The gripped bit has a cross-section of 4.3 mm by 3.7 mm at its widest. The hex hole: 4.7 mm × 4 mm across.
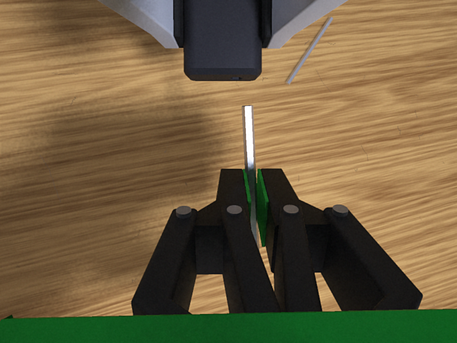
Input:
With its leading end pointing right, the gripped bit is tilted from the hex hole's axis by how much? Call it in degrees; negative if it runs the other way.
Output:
-2.8
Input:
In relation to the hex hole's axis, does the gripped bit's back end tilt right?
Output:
yes
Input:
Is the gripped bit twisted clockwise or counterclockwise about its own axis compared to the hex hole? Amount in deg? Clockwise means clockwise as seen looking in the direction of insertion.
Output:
Hard to tell from this view: probably between 20.0° clockwise and 21.0° counterclockwise. I'd look again from closer, or from another side.
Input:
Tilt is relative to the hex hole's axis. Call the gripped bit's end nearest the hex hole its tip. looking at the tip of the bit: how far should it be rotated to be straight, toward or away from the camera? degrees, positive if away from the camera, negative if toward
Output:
+11.9°
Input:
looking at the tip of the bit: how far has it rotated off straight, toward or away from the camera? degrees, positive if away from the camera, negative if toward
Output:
-11.9°
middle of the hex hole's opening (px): (235, 78)
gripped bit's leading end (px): (247, 105)
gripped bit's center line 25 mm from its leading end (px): (250, 171)
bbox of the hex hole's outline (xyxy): [229, 77, 242, 79]
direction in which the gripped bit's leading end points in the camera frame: [-0.06, -0.97, -0.24]
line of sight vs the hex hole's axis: 77.1°
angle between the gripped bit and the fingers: 76.2°
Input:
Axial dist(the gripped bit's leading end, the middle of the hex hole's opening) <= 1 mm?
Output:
no
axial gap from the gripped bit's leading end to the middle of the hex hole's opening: 10 mm
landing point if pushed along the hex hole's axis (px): (247, 78)
